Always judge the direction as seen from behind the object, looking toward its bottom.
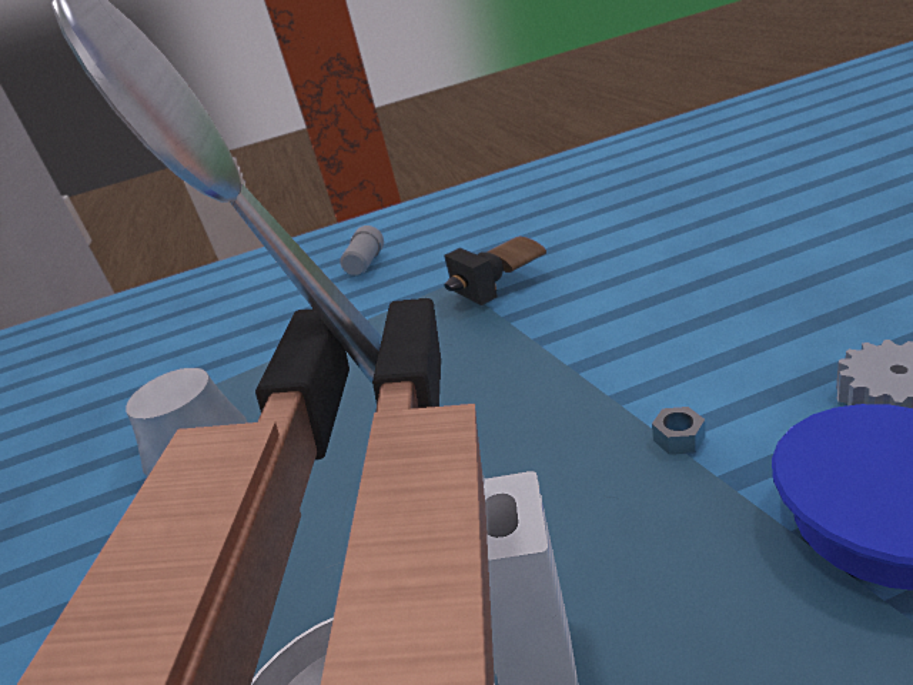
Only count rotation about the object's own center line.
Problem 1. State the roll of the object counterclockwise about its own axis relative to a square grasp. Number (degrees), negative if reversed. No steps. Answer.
6
